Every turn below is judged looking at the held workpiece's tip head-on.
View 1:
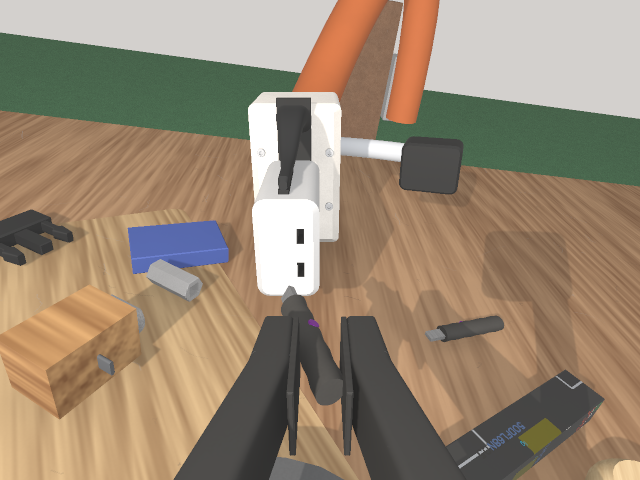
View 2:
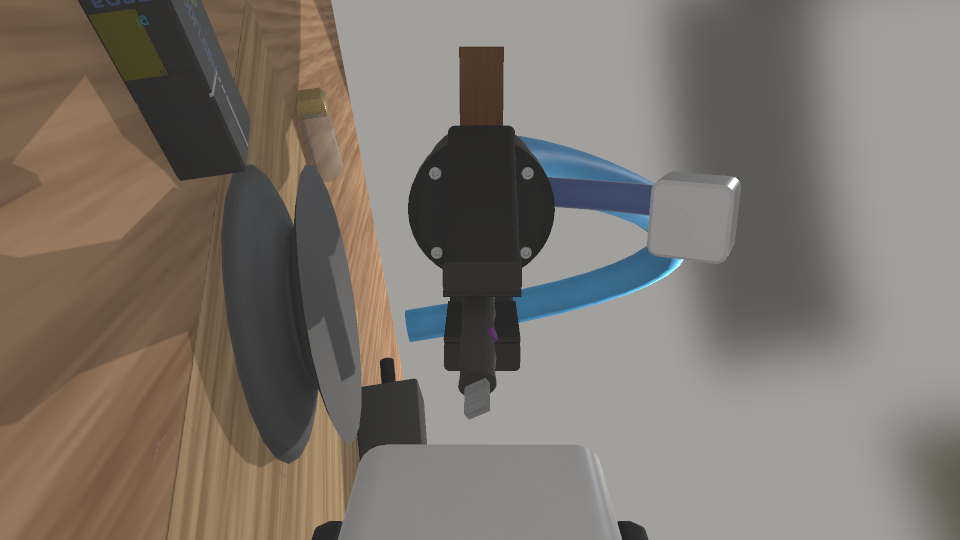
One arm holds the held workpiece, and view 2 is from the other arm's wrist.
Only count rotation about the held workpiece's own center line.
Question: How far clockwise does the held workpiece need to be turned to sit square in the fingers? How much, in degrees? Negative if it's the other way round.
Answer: +31
